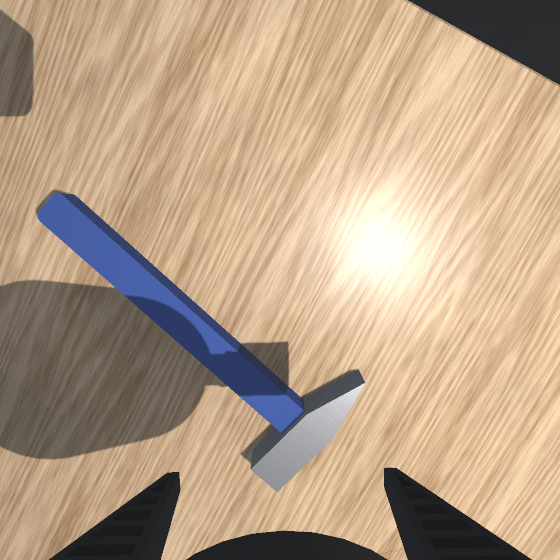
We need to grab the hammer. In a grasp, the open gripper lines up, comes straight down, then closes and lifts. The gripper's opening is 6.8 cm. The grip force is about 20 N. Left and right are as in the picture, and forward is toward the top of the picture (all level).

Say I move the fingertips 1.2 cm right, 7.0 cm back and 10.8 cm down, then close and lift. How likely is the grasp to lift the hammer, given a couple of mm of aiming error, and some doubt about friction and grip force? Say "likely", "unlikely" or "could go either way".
unlikely
